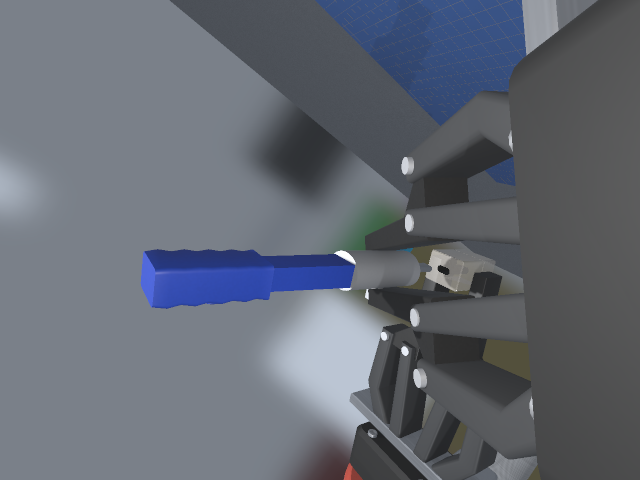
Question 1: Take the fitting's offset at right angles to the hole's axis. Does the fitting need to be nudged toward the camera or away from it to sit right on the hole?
Toward it
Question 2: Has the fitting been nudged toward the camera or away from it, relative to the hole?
Away from it
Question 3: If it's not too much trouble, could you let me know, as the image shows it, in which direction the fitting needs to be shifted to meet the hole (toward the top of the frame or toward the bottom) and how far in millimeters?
Toward the bottom of the frame, 1 mm
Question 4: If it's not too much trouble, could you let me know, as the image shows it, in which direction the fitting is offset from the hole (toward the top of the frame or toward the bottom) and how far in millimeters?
Toward the top of the frame, 1 mm
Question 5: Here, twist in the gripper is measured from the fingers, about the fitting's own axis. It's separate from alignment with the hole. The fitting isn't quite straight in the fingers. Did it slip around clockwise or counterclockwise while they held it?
It slipped around clockwise, 23 degrees.
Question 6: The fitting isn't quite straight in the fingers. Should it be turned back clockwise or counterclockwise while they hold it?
It should be turned back counterclockwise, 23 degrees.
